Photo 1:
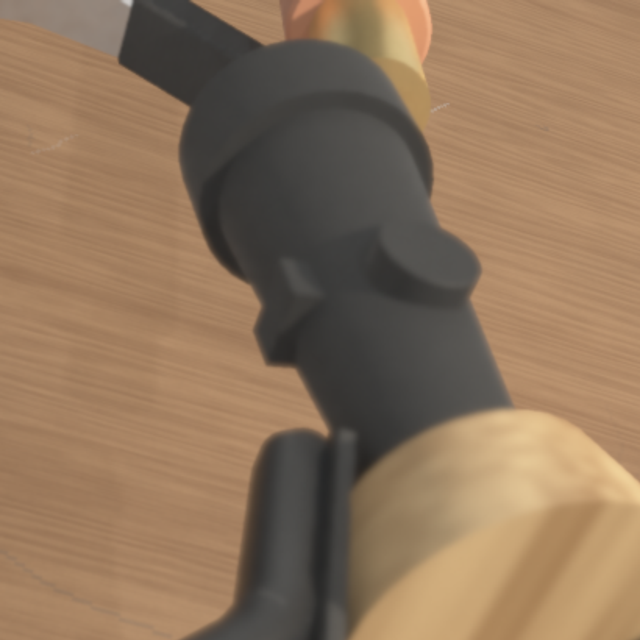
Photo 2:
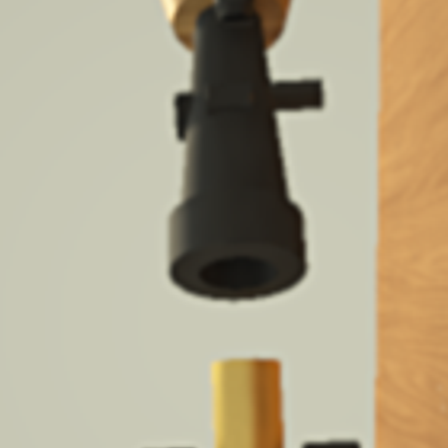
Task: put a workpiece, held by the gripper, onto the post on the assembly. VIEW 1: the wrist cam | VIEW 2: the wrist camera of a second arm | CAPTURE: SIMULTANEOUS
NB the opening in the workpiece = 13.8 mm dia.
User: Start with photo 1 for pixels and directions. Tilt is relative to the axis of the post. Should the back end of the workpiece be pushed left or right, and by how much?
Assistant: Left, 10°
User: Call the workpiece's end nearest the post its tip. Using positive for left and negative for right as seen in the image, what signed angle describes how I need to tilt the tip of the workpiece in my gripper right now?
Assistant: -10°
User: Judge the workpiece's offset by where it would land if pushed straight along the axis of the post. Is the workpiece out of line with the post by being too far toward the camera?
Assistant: Yes
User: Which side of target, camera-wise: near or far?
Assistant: Near.
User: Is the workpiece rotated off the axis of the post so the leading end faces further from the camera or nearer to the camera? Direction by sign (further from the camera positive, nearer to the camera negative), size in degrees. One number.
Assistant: -5
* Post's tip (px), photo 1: [376, 108]
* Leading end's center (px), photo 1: [293, 143]
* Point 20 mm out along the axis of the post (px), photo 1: [399, 201]
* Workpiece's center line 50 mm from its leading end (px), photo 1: [451, 478]
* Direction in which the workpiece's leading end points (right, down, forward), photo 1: [-0.32, -0.69, 0.65]
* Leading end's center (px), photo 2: [238, 274]
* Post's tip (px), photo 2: [246, 363]
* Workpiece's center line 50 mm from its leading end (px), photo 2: [229, 41]
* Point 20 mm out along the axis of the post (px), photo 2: [241, 257]
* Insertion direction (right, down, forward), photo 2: [0.05, 0.98, -0.20]
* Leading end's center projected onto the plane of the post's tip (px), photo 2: [241, 353]
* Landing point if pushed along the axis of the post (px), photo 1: [284, 80]
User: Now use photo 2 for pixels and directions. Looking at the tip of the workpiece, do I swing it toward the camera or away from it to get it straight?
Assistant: Away
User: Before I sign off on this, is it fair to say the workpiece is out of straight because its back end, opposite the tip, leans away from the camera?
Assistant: Yes
